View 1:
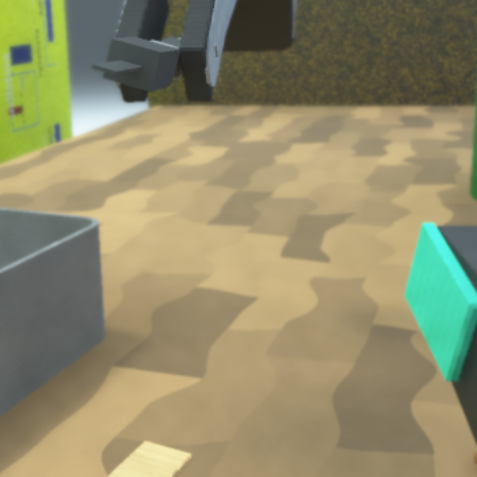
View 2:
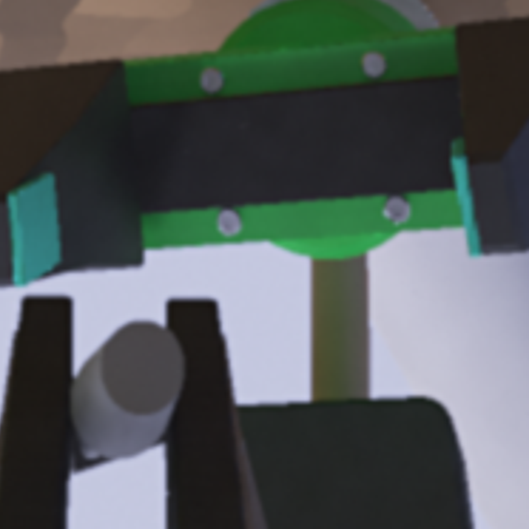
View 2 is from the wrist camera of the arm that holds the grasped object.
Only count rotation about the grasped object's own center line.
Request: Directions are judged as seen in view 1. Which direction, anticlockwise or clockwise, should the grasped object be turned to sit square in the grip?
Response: Anticlockwise
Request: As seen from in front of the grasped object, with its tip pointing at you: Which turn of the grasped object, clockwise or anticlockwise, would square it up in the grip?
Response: Anticlockwise
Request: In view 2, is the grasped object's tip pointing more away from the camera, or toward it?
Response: Away
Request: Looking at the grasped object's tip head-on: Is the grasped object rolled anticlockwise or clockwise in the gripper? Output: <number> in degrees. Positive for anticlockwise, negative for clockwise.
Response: -17
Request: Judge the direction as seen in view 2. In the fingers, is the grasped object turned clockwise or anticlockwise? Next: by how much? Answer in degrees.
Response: Anticlockwise, 17 deg
